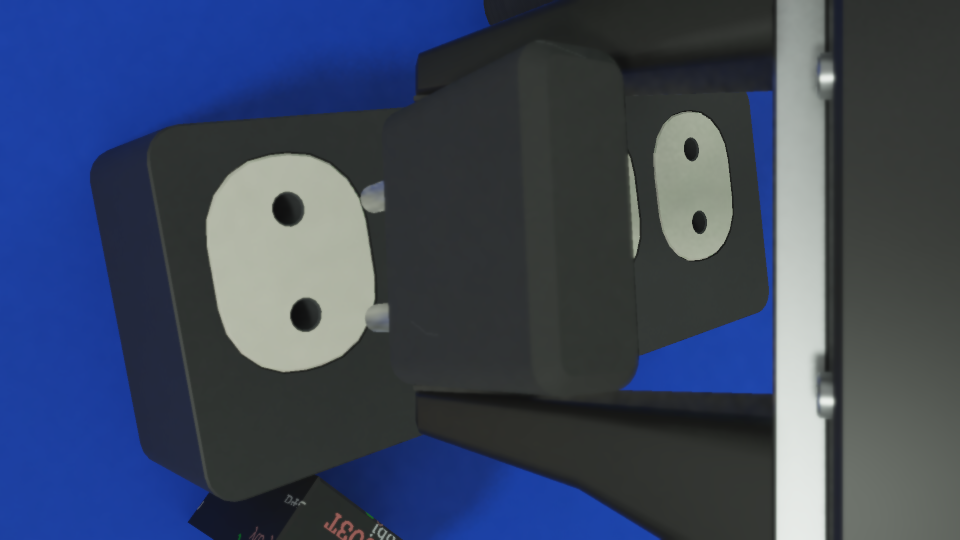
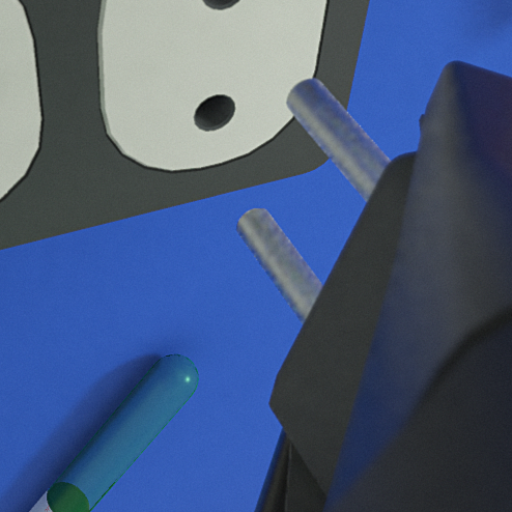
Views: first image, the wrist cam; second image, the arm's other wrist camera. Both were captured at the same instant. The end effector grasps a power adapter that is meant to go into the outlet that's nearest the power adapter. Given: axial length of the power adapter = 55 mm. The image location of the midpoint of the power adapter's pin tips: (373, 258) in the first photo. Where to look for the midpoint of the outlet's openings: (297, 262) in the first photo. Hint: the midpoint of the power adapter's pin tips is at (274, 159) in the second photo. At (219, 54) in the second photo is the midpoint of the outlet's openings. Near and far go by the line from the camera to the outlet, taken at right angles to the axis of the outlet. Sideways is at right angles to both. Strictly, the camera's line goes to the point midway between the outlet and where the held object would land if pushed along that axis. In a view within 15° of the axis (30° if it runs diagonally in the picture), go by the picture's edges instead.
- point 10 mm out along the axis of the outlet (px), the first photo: (324, 261)
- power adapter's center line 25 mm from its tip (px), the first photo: (452, 242)
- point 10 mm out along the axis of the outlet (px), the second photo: (252, 97)
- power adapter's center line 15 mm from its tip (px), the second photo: (349, 254)
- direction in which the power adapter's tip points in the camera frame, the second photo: [-0.57, -0.68, 0.47]
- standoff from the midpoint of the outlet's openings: 21.4 mm
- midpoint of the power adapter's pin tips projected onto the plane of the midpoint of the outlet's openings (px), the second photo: (198, 56)
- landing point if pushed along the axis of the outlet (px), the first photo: (311, 259)

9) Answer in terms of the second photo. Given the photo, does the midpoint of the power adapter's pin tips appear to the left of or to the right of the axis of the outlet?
left

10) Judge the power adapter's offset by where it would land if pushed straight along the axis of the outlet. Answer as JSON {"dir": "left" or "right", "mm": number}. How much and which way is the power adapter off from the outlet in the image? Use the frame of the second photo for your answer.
{"dir": "left", "mm": 2.3}

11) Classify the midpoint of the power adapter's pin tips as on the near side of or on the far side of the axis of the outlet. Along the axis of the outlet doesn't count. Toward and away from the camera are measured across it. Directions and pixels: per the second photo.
near side

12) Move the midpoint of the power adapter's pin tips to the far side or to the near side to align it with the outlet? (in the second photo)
far side

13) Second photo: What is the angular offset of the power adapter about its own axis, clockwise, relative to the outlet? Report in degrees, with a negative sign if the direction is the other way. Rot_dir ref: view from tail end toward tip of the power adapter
10

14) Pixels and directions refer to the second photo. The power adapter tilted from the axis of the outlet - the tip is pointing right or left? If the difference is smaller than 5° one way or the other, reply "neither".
neither

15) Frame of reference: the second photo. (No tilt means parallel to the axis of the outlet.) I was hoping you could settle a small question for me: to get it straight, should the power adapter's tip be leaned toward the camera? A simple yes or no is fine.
No

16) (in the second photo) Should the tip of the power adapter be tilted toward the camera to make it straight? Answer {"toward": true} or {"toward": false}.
{"toward": false}
